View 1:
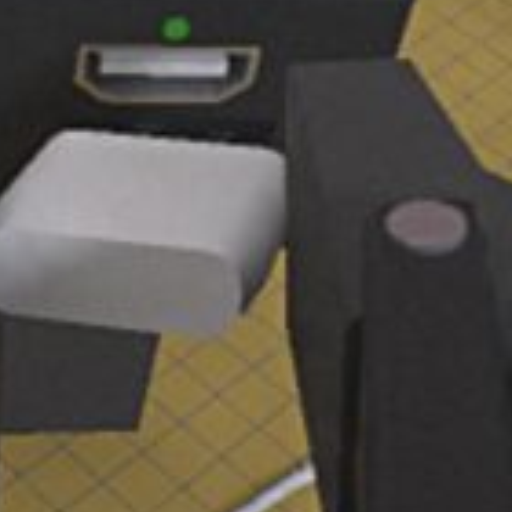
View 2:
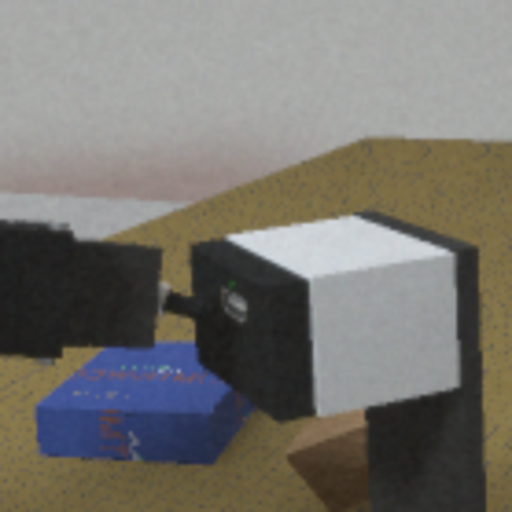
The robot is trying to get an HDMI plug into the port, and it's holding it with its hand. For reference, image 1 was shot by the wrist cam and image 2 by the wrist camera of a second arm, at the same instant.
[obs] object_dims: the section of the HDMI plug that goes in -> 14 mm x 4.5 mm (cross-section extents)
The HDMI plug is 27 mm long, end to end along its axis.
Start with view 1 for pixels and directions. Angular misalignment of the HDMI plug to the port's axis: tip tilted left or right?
right
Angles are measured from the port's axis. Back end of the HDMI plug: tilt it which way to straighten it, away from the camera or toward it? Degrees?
Away from the camera, 27°
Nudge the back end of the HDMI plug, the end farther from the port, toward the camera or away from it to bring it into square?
Away from it
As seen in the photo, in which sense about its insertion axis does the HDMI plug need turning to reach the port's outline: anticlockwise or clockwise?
clockwise
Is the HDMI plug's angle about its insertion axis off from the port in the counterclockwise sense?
Yes.
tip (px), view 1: (196,138)
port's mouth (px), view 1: (166,74)
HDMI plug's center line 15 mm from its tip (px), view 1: (150,210)
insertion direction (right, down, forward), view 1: [-0.17, -0.66, 0.73]
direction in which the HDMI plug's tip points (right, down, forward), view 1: [0.22, -0.32, 0.92]
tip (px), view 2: (202,310)
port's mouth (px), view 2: (233,305)
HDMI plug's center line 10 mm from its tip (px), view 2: (162,299)
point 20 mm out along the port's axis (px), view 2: (156,319)
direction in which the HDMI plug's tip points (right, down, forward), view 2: [0.97, 0.26, -0.02]
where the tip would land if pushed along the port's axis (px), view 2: (235,305)
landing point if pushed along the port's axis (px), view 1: (179,71)
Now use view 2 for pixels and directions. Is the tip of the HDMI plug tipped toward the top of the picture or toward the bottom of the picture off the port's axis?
down
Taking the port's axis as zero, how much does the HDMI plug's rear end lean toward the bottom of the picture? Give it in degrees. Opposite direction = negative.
-25
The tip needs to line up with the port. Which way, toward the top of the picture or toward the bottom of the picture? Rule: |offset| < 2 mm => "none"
none
